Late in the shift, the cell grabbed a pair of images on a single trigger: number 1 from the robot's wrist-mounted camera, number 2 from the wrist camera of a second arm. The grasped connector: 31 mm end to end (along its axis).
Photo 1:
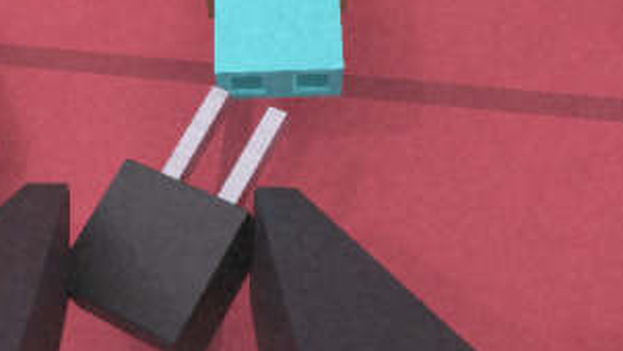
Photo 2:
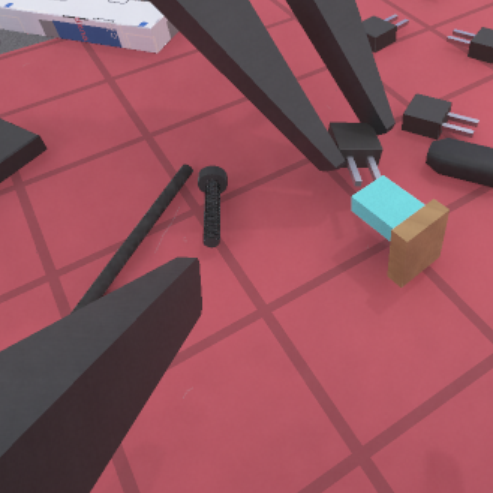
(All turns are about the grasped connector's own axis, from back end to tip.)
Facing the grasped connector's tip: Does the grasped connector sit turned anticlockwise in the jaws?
No
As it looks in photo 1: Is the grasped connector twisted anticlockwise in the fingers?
Yes
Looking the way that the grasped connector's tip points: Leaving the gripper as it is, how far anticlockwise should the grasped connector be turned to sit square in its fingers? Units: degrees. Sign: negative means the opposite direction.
-20
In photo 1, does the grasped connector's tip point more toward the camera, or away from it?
Away
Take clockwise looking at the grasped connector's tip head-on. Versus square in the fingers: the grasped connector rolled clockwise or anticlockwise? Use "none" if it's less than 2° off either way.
Clockwise
